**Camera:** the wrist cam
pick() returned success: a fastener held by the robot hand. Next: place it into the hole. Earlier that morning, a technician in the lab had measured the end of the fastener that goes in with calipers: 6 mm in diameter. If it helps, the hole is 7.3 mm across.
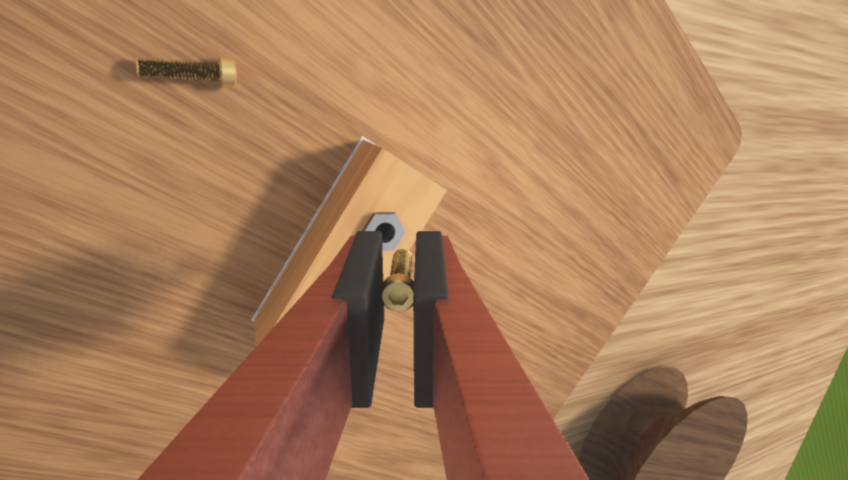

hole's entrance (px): (385, 232)
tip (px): (402, 257)
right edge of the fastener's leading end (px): (412, 257)
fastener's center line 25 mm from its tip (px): (398, 293)
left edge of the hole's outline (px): (374, 233)
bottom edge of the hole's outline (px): (385, 243)
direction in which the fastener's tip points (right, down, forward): [0.00, -0.34, 0.94]
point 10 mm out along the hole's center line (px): (393, 241)
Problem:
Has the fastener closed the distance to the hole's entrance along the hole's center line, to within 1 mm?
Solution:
no
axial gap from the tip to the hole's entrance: 20.7 mm
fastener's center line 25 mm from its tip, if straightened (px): (430, 287)
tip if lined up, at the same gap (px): (402, 251)
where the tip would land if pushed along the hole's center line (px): (384, 238)
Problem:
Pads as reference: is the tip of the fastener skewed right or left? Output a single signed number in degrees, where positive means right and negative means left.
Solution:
0
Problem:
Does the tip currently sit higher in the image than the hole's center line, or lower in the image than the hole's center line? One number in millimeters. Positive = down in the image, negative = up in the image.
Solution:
2.0
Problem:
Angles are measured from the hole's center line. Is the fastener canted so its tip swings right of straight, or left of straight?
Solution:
Right
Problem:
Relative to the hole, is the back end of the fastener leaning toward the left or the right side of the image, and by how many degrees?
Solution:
Toward the left side, 19 degrees
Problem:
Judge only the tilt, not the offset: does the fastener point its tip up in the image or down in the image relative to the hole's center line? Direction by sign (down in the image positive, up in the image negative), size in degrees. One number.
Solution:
-3
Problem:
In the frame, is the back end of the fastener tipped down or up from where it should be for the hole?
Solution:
down
